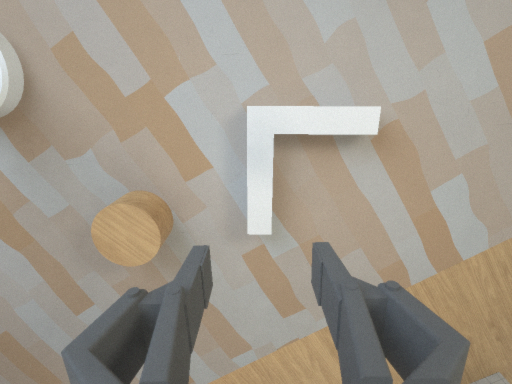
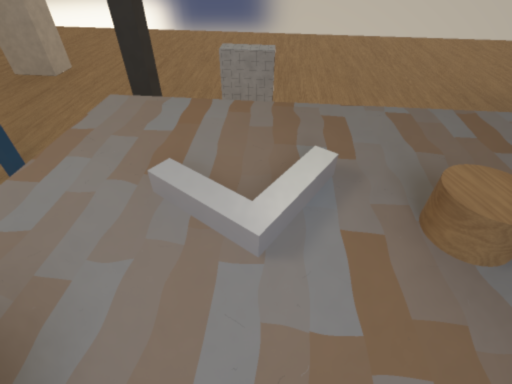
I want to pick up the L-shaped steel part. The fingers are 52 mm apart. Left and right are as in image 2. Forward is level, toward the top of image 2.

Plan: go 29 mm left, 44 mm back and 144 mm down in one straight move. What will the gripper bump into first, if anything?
The L-shaped steel part
